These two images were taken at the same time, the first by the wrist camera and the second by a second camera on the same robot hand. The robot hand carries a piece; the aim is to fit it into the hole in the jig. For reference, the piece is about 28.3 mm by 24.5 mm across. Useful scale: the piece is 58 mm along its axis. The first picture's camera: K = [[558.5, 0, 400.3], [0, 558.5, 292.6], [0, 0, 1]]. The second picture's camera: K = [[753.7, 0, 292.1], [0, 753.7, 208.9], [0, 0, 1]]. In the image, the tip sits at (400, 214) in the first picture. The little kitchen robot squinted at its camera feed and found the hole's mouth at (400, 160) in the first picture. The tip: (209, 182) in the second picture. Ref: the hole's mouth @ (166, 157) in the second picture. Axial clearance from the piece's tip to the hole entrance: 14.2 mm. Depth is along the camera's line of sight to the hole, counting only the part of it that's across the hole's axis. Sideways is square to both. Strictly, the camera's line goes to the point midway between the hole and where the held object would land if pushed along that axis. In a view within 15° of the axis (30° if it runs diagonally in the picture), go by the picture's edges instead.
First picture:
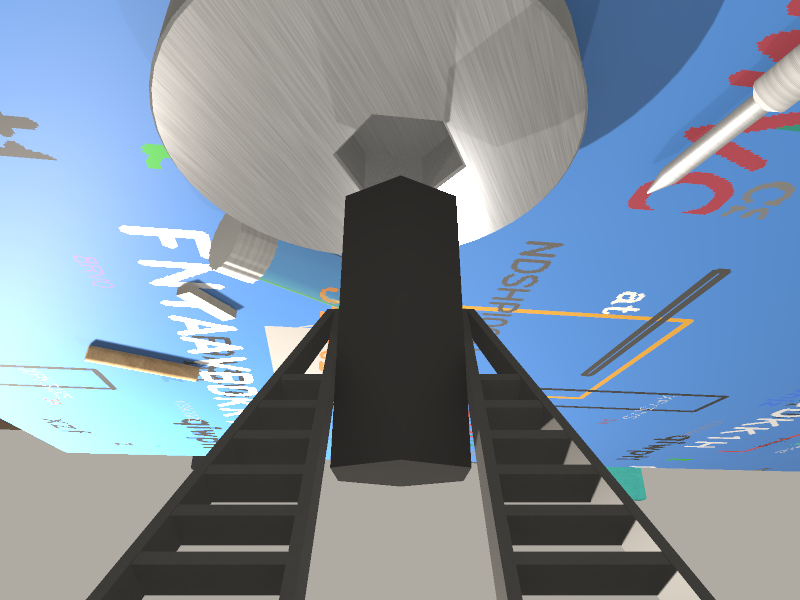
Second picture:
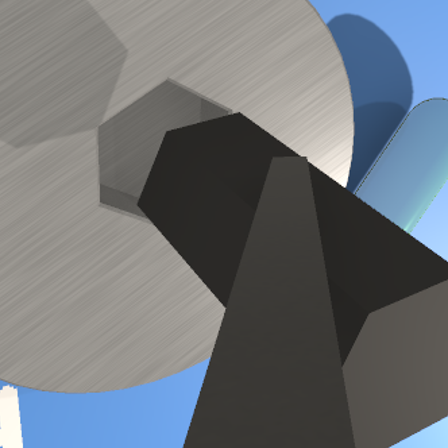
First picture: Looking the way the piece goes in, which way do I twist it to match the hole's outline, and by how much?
Counterclockwise, 22°
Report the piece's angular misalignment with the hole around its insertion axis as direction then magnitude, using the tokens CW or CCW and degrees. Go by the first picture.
CW 22
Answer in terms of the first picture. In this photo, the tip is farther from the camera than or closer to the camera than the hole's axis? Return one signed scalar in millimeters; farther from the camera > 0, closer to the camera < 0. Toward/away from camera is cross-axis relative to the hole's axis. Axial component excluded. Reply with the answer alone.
2
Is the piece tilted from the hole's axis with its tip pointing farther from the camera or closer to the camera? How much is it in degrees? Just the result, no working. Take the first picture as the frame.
0°
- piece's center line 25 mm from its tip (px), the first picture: (400, 311)
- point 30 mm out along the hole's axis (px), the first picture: (400, 268)
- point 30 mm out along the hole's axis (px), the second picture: (238, 225)
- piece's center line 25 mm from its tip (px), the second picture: (278, 246)
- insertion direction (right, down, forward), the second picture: [-0.52, -0.43, 0.74]
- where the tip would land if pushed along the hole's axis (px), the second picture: (178, 153)
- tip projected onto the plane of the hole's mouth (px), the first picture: (400, 167)
